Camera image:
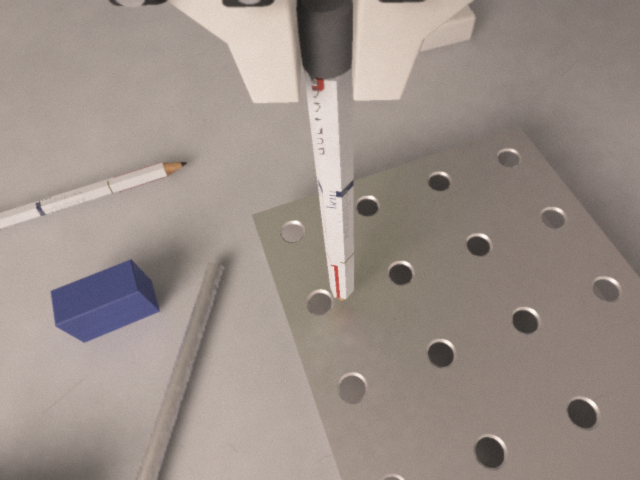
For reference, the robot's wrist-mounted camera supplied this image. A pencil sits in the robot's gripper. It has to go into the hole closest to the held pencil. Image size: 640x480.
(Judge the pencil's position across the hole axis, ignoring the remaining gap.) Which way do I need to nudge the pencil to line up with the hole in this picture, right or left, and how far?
Left, 9.2 mm
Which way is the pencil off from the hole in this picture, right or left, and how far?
Right, 9.2 mm
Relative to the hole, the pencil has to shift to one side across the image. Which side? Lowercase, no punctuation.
left
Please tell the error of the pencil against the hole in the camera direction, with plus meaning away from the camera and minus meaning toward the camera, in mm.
-1.0 mm
